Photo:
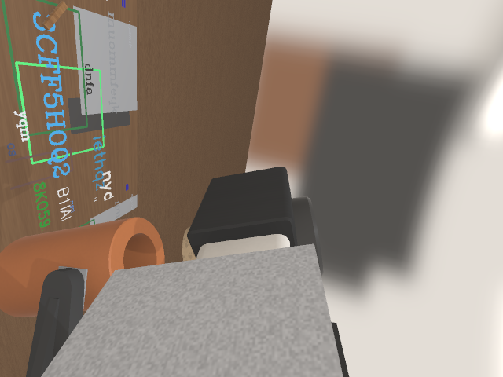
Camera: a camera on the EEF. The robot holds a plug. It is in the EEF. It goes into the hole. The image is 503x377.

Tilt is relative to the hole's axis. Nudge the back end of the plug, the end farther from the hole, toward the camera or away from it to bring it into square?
Toward the camera
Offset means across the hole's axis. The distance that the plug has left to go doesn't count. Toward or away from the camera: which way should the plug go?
Away from the camera
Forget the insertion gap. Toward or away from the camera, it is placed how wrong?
Too much toward the camera
